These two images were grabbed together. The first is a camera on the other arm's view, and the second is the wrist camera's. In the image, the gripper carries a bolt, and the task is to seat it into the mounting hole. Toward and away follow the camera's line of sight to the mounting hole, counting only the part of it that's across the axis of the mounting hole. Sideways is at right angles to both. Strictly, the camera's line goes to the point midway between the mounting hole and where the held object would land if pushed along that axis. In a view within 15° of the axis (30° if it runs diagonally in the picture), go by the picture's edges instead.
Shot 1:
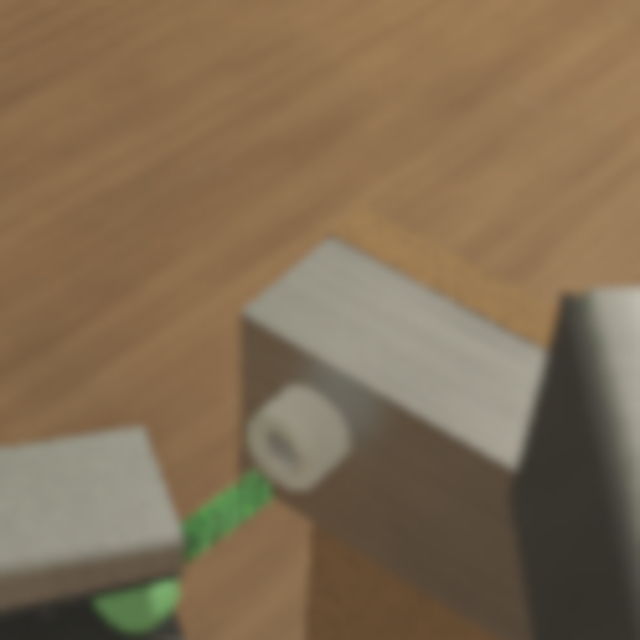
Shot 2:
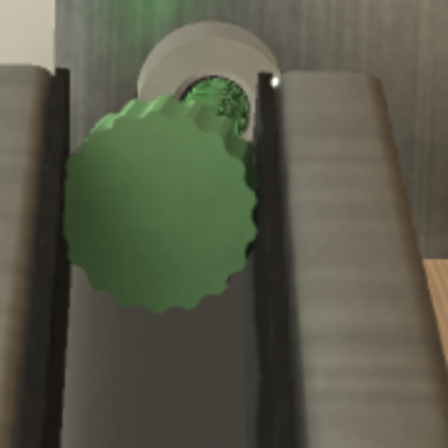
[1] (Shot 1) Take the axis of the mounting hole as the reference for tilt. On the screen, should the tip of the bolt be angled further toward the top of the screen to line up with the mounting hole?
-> Yes
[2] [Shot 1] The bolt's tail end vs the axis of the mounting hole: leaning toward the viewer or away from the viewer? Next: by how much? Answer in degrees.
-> toward, 8.4°
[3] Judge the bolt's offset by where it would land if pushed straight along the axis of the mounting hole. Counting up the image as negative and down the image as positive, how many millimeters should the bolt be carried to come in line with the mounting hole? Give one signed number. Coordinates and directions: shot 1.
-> -2 mm
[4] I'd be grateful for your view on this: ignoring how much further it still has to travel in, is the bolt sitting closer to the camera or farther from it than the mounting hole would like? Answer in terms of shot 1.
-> closer
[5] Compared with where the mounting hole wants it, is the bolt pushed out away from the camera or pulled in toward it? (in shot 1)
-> Pulled in
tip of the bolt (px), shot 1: (260, 487)
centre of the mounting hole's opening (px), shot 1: (280, 453)
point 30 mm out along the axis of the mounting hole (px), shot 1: (131, 586)
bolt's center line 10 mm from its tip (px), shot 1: (212, 522)
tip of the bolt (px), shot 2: (217, 110)
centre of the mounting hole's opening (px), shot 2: (214, 114)
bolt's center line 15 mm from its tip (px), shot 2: (188, 158)
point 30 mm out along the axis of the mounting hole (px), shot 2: (232, 223)
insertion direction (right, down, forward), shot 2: [-0.01, -0.08, 1.00]
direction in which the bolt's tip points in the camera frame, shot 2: [0.15, -0.08, 0.99]
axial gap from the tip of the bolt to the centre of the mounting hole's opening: 6 mm
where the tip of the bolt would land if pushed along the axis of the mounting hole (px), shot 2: (213, 91)
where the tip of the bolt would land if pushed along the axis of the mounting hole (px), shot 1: (291, 459)
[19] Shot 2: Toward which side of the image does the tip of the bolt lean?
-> Right
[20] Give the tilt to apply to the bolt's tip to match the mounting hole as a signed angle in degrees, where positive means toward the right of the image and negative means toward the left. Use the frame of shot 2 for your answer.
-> -9.6°
